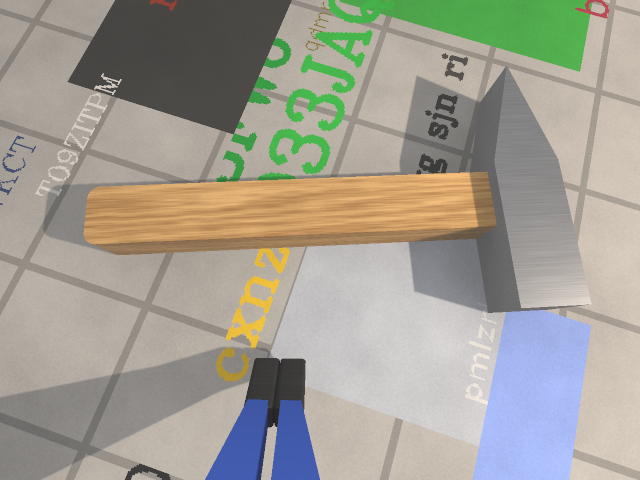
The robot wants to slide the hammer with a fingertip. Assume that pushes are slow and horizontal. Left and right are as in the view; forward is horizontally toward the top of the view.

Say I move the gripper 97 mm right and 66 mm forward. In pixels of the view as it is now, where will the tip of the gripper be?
(518, 200)

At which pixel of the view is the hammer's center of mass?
(495, 211)

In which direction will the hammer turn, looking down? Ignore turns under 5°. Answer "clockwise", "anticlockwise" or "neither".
neither

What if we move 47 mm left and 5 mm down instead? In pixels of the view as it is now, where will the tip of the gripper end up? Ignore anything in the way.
(153, 366)

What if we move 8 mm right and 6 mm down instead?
(301, 366)
